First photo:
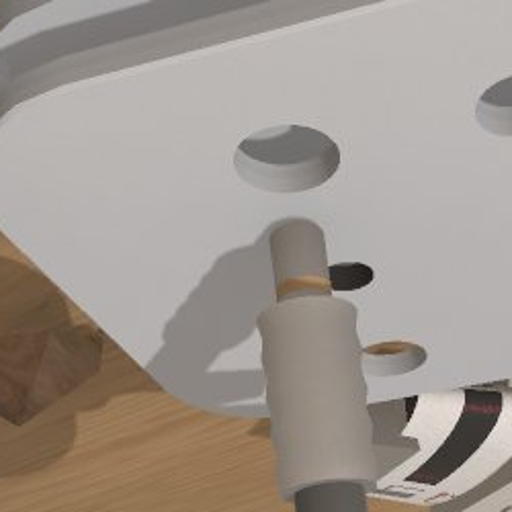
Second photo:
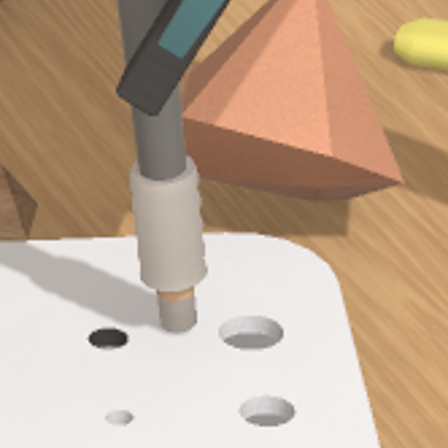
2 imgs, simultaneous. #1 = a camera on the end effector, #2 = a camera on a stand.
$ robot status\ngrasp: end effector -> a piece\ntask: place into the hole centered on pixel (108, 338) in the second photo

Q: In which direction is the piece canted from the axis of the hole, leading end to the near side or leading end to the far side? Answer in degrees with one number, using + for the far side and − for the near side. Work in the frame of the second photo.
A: 2
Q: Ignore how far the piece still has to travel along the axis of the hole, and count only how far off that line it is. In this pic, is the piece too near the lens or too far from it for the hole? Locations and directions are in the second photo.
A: Too far
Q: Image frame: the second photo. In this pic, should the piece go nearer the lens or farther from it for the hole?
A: Nearer
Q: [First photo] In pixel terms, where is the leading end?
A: [296, 234]
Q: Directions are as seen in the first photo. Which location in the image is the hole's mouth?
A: [346, 276]
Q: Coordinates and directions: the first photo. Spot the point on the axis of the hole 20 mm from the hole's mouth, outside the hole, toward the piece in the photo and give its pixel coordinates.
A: [360, 434]
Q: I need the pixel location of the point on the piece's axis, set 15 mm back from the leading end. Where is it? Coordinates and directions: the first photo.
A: [313, 366]
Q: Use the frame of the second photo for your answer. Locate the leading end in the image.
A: [178, 322]
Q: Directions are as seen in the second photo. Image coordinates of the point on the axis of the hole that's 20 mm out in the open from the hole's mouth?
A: [107, 229]
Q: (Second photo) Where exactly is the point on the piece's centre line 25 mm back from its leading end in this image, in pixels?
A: [164, 189]
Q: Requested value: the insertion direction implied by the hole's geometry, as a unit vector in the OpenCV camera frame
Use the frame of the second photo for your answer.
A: [0.00, 0.79, 0.61]
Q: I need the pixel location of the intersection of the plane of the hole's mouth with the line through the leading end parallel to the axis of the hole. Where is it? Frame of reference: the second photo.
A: [178, 326]
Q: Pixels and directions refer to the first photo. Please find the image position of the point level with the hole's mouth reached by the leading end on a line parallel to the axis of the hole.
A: [295, 228]
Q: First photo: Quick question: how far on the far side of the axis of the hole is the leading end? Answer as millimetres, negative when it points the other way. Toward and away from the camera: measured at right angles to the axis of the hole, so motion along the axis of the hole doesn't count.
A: -11
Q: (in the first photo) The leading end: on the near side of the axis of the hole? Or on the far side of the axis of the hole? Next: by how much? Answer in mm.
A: 11 mm to the near side
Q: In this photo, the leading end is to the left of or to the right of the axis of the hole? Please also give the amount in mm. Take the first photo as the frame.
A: 5 mm left
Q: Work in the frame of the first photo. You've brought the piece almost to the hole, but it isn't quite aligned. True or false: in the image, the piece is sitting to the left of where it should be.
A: True
